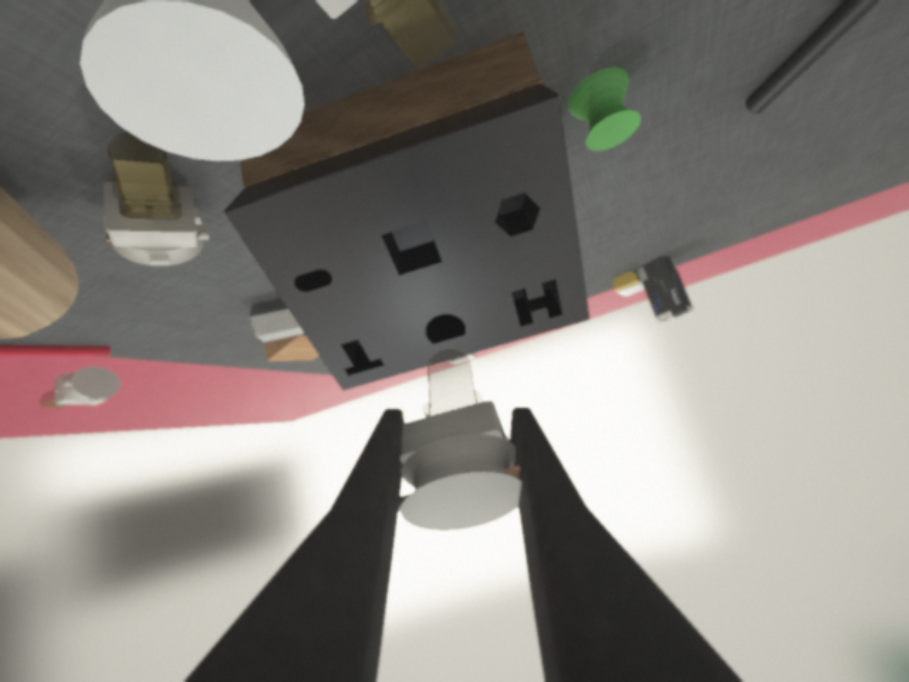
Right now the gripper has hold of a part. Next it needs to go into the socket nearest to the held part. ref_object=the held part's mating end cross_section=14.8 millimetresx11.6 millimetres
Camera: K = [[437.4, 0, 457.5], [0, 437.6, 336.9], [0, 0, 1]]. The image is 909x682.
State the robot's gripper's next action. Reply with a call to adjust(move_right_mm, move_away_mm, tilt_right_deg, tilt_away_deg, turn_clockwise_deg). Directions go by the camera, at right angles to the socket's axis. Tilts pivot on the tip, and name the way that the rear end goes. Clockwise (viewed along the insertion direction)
adjust(0.0, 0.2, 0, 0, 0)
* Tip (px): (449, 365)
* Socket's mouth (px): (445, 330)
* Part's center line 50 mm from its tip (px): (462, 498)
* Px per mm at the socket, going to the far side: 2.2
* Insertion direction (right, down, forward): [-0.08, -0.60, 0.79]
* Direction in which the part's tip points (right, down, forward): [-0.08, -0.60, 0.79]
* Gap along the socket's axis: 2.0 cm
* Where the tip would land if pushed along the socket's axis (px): (445, 330)
